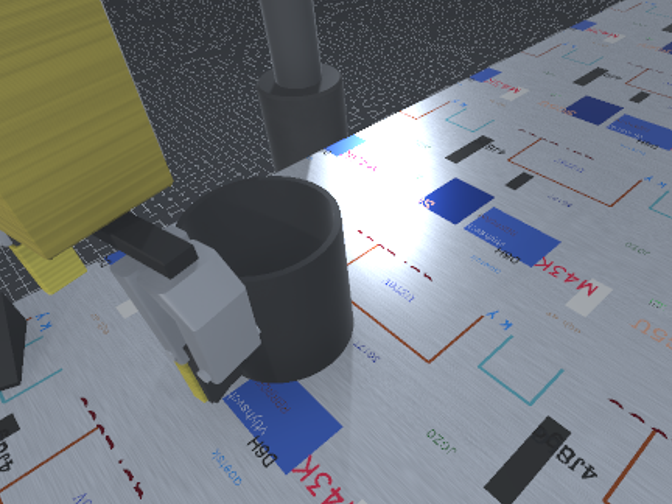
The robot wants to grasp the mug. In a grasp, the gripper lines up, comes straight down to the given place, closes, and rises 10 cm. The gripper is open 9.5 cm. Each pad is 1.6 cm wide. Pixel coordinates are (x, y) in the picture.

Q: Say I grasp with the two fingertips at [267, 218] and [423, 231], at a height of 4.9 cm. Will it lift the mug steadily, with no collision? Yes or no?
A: No
